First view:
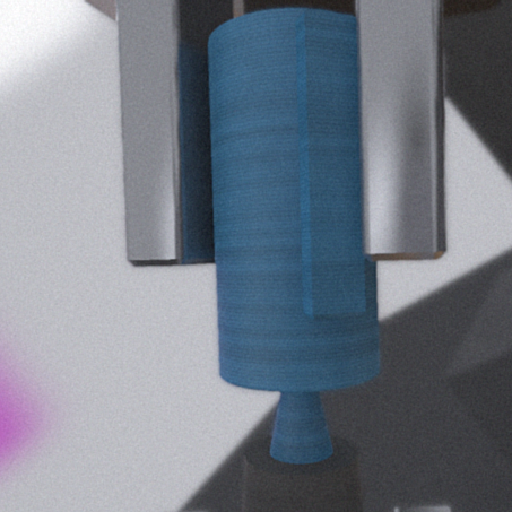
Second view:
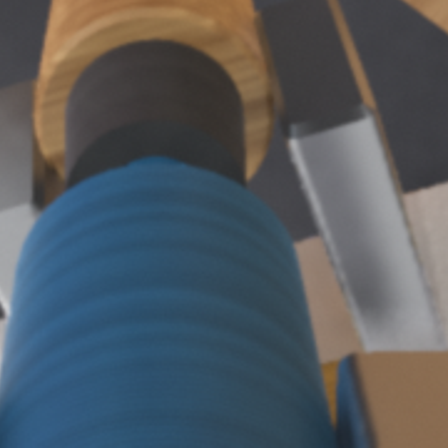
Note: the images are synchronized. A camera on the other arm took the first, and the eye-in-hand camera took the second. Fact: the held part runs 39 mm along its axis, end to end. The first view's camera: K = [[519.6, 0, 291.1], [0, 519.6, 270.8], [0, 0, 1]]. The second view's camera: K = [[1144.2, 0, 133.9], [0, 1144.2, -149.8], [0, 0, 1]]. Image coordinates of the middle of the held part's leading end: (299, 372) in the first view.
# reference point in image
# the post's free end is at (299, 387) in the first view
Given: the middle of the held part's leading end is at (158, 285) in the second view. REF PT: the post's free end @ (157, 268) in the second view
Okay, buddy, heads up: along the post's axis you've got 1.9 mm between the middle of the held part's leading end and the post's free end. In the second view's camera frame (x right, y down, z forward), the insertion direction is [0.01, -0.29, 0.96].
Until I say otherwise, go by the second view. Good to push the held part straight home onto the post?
Yes. It's lined up and straight, so slide it straight on.
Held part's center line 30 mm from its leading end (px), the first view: (292, 123)
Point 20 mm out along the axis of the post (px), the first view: (295, 222)
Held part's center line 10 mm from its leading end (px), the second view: (160, 396)
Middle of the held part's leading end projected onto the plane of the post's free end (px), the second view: (157, 268)
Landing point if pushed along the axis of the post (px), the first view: (299, 387)
